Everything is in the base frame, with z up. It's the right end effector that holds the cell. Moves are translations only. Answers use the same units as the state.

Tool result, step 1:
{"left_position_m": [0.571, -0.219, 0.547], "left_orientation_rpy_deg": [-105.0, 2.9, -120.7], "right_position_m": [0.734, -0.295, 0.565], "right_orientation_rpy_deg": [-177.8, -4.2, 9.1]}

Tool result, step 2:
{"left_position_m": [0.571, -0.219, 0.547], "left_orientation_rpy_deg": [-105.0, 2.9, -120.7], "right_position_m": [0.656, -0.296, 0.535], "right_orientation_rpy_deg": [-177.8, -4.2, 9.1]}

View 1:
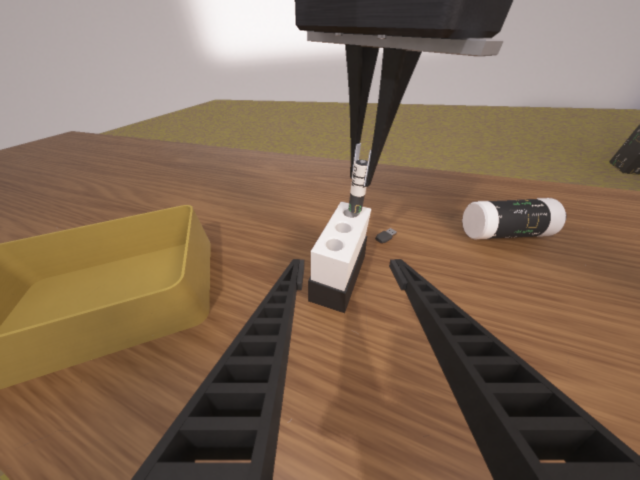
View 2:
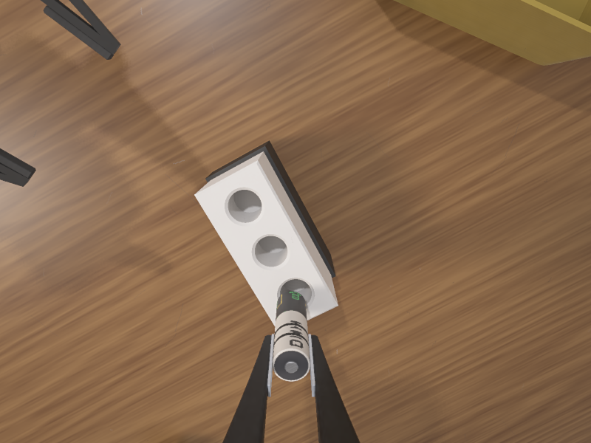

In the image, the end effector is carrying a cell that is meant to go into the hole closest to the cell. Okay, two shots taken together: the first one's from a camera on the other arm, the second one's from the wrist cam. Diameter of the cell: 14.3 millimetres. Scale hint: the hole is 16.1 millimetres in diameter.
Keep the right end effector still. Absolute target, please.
[0.656, -0.296, 0.535]
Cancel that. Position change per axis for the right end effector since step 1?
[-0.078, -0.001, -0.030]
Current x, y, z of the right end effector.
[0.656, -0.296, 0.535]
